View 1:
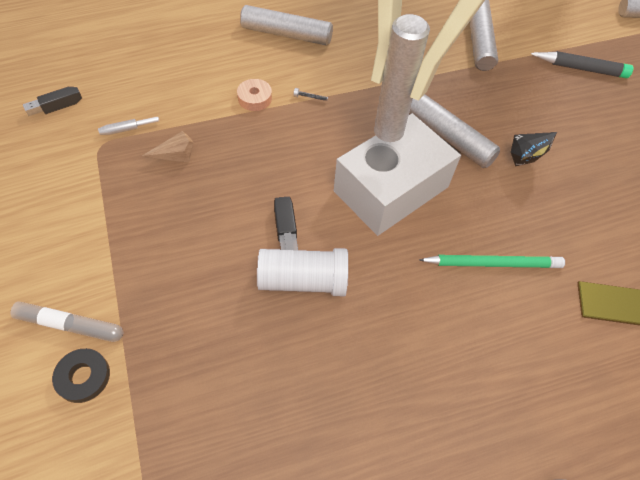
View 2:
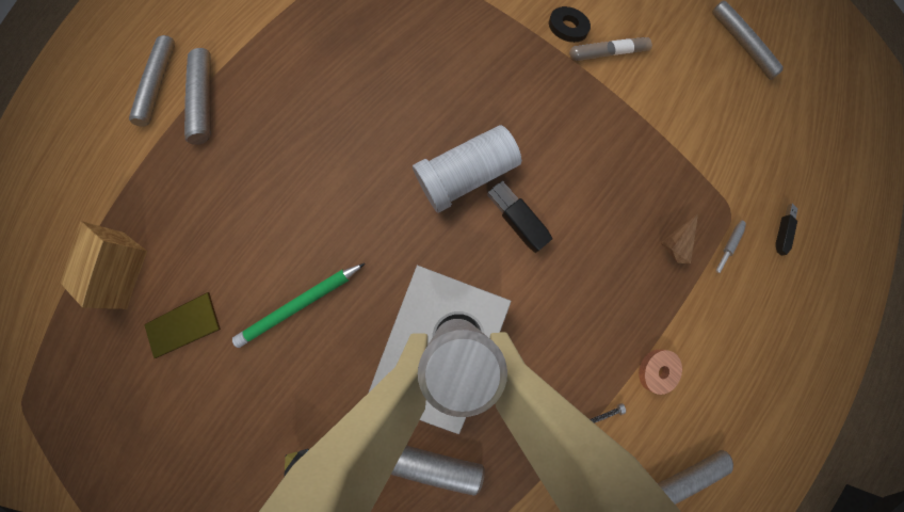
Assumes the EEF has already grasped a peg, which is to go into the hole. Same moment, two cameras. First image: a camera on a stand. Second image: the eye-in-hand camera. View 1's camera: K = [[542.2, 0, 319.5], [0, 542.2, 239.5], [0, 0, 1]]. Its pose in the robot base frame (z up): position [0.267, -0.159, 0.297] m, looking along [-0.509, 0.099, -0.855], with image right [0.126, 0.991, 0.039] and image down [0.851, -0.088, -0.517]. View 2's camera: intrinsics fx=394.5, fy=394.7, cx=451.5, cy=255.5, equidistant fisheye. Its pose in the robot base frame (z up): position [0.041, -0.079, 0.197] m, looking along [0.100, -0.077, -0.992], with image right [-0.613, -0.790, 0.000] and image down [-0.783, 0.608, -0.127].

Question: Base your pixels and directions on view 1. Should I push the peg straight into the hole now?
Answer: Yes. It's lined up and straight, so push it straight in.
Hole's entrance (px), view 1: (382, 157)
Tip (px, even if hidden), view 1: (388, 132)
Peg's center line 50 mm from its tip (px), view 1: (401, 74)
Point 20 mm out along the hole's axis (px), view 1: (386, 138)
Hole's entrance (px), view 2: (458, 337)
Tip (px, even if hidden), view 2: (457, 341)
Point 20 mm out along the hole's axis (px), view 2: (459, 341)
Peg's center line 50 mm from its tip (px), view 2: (459, 356)
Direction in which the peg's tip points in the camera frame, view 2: [0.00, 0.13, 0.99]
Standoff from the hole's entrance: 26.3 mm
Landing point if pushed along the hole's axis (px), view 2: (456, 337)
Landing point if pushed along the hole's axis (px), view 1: (383, 158)
